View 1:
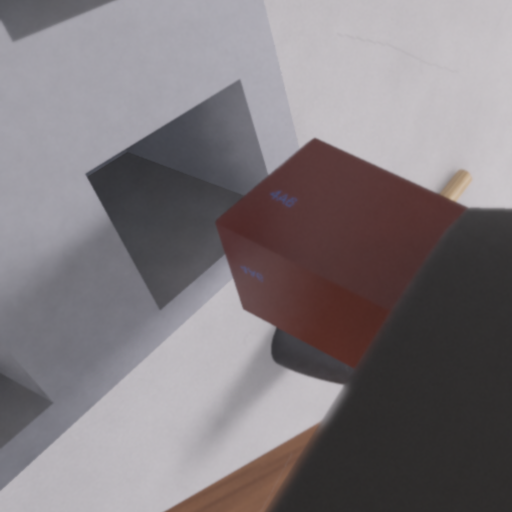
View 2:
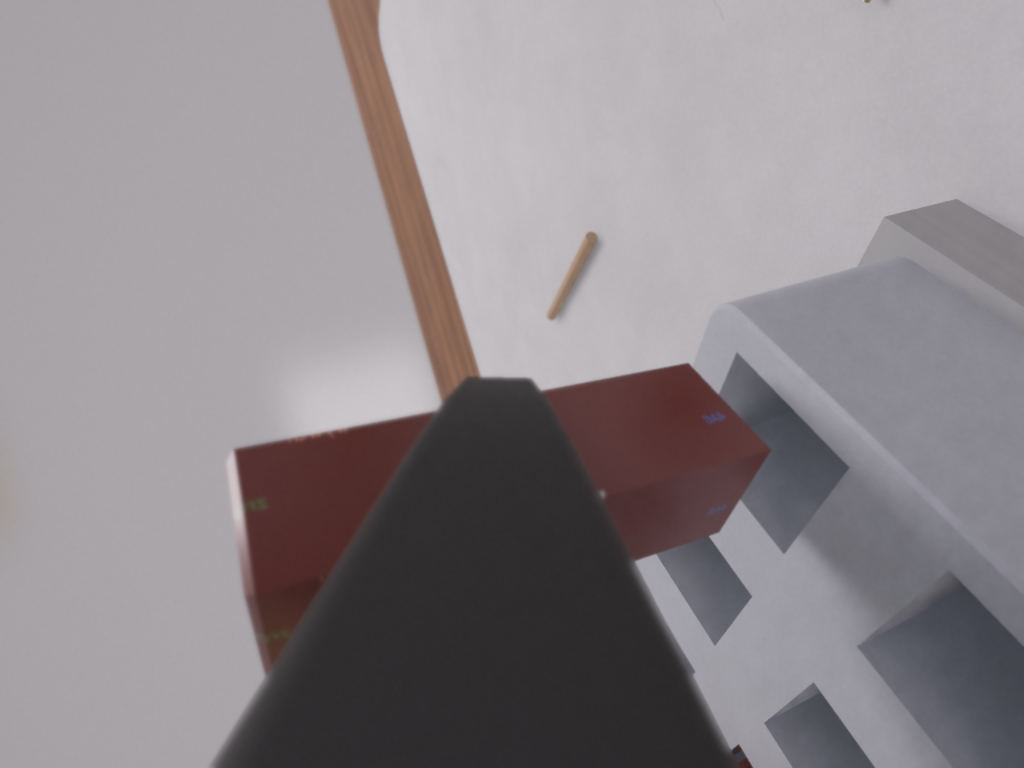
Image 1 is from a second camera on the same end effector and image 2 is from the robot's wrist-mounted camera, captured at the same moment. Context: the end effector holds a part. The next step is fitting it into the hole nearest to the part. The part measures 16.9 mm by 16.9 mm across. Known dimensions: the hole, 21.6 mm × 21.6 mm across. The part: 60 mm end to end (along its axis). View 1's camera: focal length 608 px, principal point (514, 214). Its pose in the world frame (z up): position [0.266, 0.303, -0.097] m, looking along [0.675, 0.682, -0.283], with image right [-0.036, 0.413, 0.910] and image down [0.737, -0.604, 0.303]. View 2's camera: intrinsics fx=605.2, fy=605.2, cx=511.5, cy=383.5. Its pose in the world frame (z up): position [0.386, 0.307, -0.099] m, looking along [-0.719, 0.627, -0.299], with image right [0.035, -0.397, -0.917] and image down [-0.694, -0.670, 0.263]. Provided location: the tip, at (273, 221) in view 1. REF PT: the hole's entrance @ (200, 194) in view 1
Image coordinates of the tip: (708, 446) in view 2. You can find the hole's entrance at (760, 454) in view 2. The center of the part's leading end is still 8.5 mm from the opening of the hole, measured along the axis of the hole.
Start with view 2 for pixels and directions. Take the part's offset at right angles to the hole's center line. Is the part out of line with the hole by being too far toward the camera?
Yes

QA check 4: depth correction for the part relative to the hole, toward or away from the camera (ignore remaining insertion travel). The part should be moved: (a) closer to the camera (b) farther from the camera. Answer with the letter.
b
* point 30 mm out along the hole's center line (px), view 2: (576, 523)

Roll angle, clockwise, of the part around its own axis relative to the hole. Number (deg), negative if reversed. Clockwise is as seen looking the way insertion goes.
-3

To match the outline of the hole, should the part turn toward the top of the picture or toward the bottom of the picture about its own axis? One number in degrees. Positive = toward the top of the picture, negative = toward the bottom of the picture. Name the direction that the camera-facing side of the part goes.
-3
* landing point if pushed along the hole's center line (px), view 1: (221, 201)
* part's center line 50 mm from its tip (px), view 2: (343, 542)
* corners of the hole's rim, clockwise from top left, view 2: (736, 351), (849, 467), (784, 554), (697, 445)

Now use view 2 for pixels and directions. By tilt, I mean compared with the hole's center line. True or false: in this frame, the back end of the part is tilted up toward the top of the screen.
True

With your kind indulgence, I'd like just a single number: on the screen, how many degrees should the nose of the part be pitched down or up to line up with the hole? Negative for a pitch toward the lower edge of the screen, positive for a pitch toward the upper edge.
+4°
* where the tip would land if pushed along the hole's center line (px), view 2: (756, 428)
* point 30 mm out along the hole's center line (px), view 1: (407, 273)
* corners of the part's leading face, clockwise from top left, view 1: (216, 219), (305, 143), (316, 222), (241, 298)

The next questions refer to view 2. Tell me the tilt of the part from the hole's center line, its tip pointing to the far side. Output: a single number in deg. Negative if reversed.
+7

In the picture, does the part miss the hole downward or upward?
It misses upward in the picture.

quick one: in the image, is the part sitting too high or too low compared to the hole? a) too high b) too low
a
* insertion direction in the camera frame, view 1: [-0.91, -0.30, 0.28]
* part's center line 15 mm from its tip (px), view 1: (373, 271)

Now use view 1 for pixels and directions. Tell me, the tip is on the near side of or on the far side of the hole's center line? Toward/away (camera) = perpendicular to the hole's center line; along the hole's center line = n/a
far side

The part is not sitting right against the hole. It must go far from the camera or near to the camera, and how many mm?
Near to the camera, by 4 mm.

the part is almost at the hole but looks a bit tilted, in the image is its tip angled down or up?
its tip is angled up.

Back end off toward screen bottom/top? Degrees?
Toward screen bottom, 5°
